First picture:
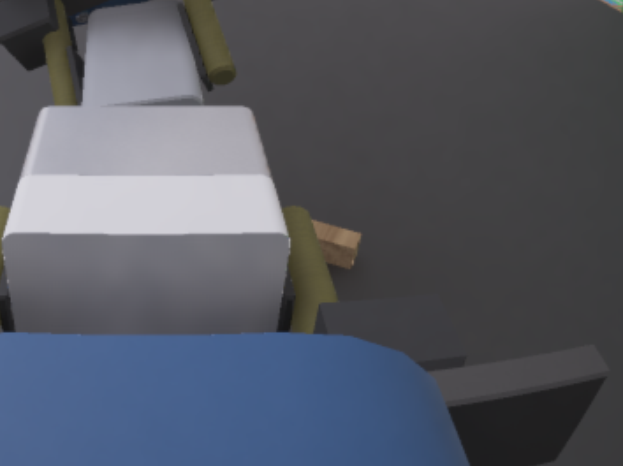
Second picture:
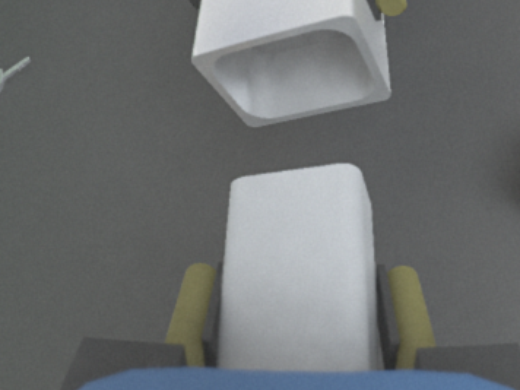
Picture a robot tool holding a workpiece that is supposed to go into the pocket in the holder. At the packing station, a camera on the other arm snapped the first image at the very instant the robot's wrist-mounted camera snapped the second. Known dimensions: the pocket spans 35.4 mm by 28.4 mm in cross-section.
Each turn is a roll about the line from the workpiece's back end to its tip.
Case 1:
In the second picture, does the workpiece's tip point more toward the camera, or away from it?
Away

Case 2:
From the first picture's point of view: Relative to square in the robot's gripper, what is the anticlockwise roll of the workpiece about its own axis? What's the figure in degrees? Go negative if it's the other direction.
-15

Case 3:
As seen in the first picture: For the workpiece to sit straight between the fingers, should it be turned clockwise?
No

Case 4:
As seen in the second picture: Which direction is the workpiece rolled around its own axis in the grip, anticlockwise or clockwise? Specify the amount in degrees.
15° anticlockwise
